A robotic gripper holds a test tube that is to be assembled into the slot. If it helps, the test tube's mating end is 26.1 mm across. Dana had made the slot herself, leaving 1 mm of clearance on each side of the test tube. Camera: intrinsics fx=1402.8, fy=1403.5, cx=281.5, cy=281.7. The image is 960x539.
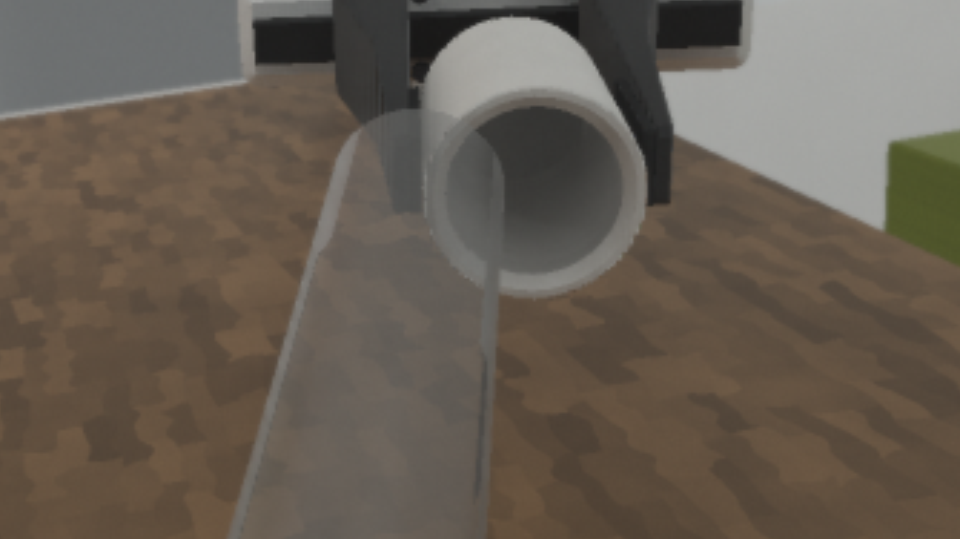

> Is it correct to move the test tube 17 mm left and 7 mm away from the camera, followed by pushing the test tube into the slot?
No. That move goes the wrong way. Swing the test tube's rear end 6° right and 8° toward the camera, pivoting on its leading end. Move the test tube 17 mm right and 7 mm away from the camera. Then slide it straight in.
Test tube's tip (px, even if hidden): (418, 184)
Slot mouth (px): (534, 196)
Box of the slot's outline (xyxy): [445, 110, 624, 278]
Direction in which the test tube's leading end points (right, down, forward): [0.16, -0.51, 0.85]
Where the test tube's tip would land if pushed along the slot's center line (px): (418, 169)
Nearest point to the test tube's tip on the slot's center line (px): (538, 212)
